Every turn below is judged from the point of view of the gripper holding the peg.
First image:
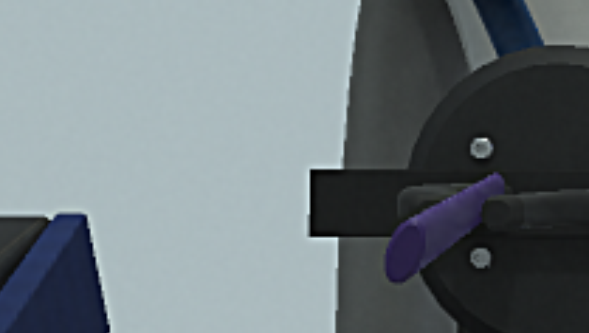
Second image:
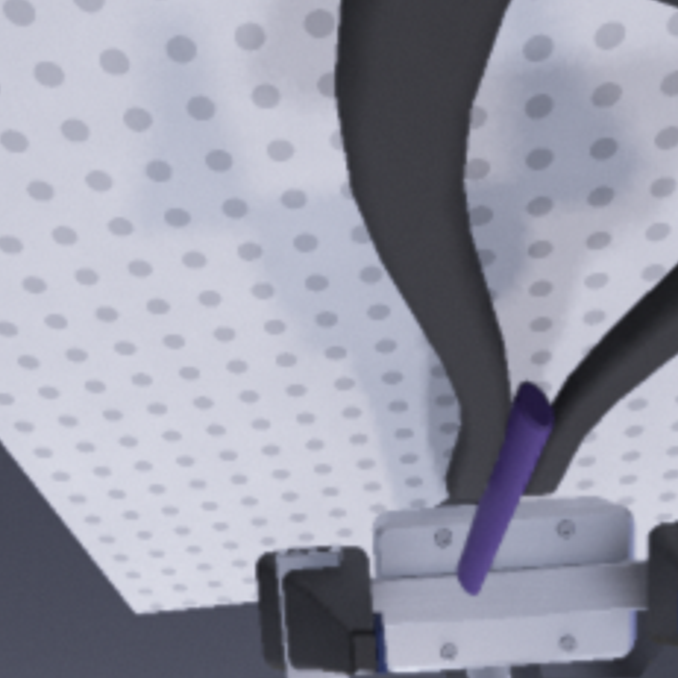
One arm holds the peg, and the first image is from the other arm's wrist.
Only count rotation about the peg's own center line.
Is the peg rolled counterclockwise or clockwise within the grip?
counterclockwise
